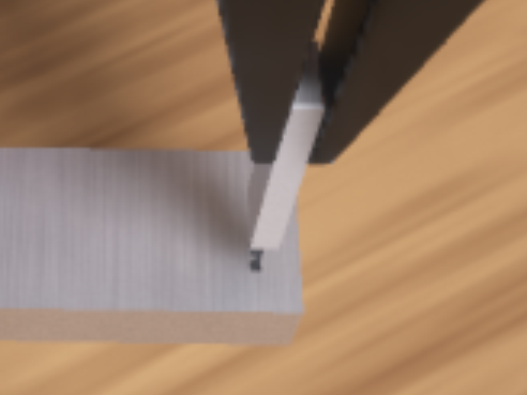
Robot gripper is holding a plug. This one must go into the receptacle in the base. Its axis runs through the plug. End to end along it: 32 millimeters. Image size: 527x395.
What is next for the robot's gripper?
It's lined up and straight, so slide it straight in.
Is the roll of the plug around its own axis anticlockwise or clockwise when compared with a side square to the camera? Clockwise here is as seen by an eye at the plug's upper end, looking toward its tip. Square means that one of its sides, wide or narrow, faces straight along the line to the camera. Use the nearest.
anticlockwise
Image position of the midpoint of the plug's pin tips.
(254, 249)
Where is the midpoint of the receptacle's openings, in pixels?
(254, 250)
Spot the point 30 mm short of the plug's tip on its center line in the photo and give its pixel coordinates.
(301, 83)
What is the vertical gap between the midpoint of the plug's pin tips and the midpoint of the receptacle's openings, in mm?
0.2 mm
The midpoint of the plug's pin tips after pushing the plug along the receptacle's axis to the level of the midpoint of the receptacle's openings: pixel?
(254, 250)
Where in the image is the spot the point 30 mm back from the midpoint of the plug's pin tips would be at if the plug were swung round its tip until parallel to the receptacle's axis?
(300, 84)
